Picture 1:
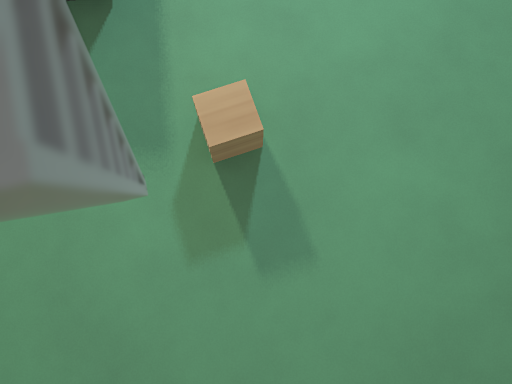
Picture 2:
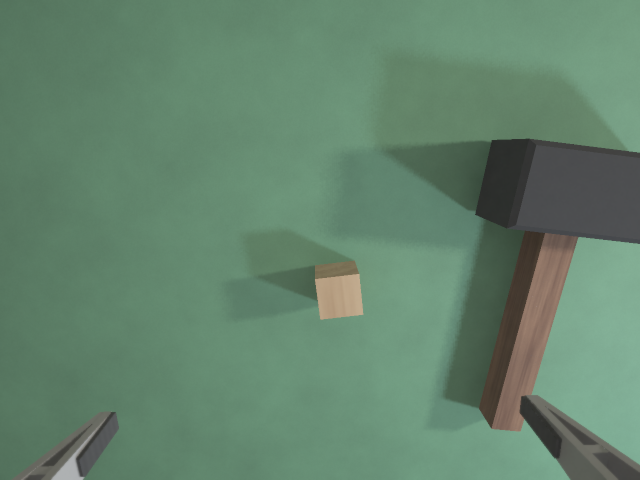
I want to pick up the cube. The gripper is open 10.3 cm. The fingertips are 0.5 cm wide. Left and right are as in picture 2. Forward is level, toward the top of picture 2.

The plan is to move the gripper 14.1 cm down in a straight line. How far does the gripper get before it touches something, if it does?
All the way
